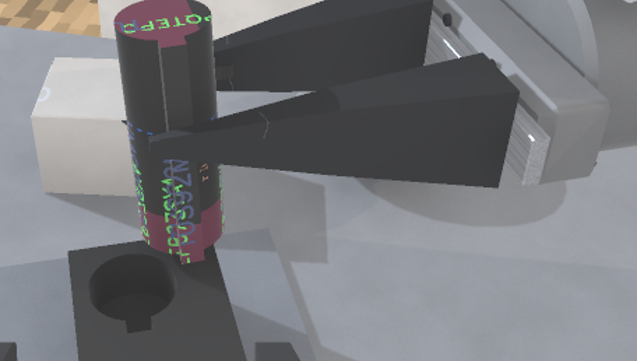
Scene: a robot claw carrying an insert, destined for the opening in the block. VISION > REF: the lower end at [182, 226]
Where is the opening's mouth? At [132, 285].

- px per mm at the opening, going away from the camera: 2.1
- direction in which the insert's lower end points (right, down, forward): [0.06, 0.83, 0.55]
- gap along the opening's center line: 7.0 mm
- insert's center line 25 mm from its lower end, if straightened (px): [181, 175]
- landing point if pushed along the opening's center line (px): [183, 239]
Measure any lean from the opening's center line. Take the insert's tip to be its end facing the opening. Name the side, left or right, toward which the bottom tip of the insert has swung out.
right
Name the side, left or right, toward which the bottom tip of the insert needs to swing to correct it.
left
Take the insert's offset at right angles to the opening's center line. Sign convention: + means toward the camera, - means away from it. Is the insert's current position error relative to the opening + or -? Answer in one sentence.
The error is -.
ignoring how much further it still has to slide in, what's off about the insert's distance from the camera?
it's too far
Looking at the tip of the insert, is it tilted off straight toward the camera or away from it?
Toward
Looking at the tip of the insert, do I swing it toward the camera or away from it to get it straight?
Away
